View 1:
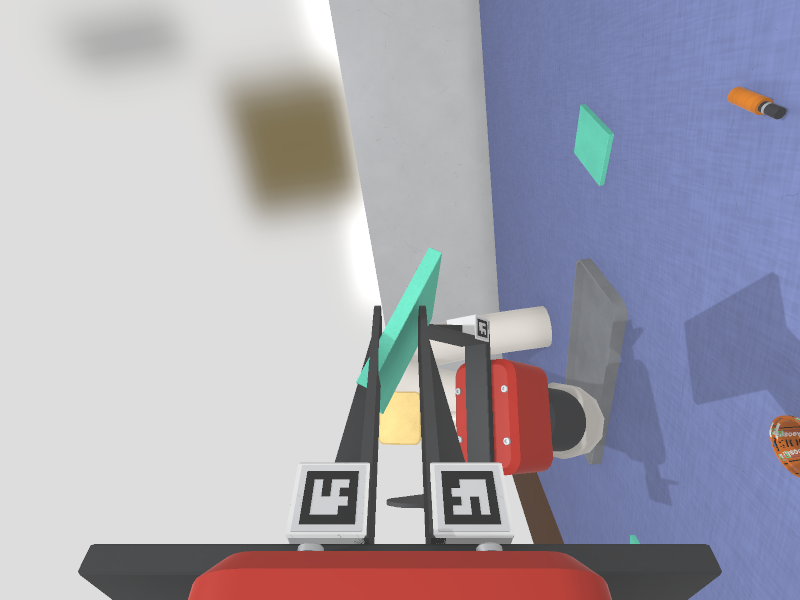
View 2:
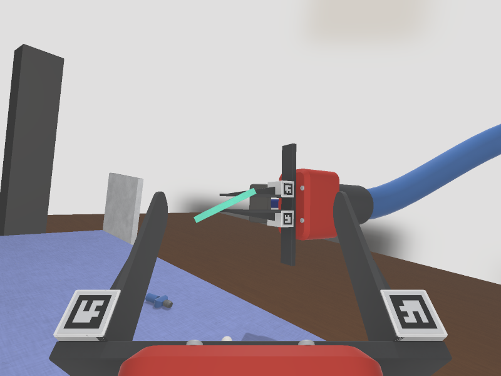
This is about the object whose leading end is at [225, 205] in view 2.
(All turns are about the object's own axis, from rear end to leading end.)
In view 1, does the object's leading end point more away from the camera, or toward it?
away
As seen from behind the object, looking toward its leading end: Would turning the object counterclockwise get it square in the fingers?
yes
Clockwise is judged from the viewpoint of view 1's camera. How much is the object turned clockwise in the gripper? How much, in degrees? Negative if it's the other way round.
27
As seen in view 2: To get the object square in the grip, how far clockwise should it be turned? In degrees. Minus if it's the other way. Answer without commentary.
27
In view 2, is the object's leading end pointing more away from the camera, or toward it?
toward
